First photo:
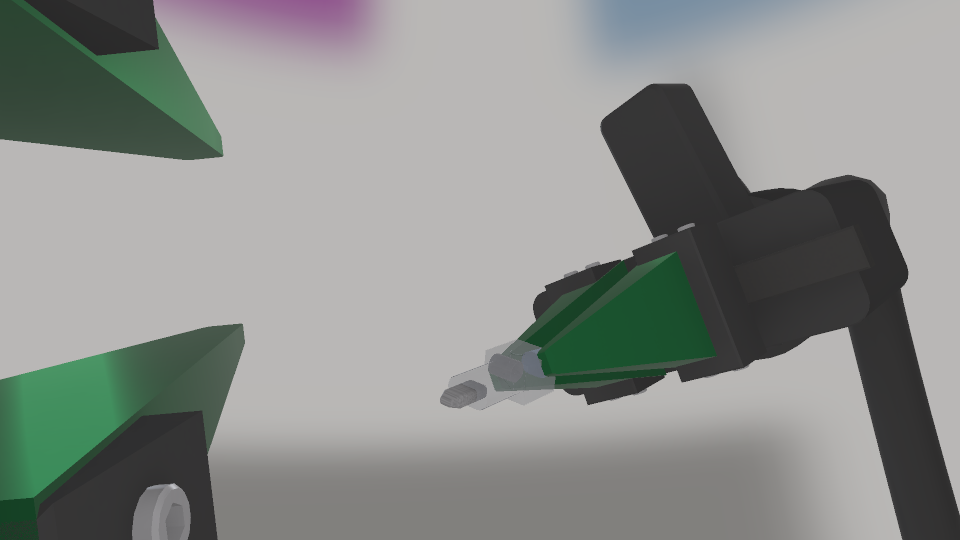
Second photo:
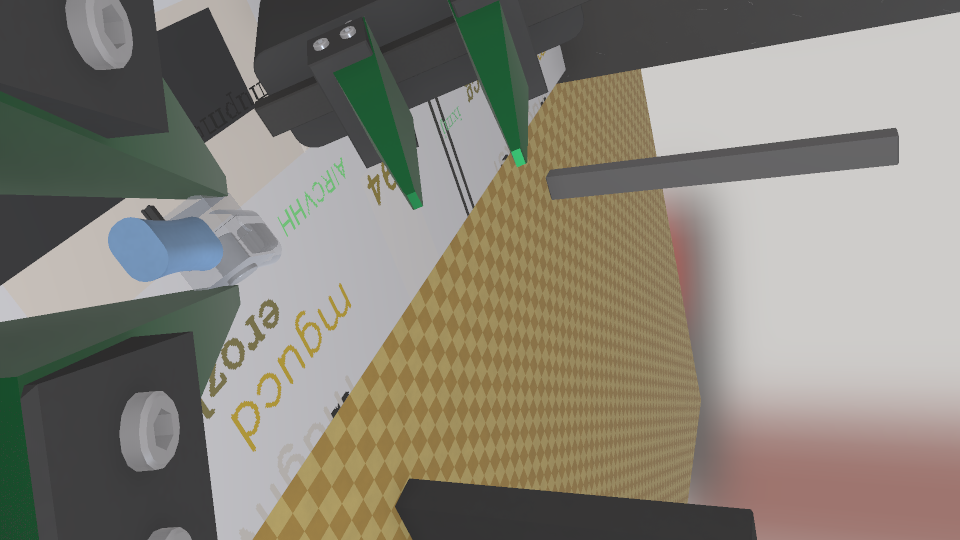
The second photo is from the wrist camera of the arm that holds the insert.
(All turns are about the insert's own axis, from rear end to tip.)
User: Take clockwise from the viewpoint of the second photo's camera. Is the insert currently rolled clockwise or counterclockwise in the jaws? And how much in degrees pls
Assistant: 31° counterclockwise
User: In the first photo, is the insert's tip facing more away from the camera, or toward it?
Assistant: toward
